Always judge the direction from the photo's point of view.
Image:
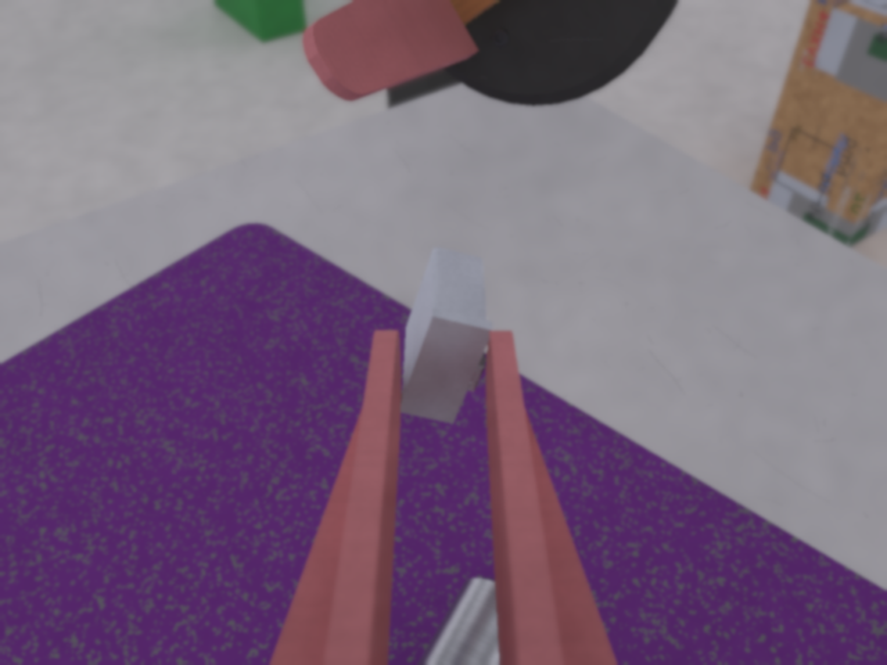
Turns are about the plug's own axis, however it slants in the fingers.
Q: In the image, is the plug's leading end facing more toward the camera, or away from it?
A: away
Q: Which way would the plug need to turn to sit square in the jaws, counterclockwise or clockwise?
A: counterclockwise
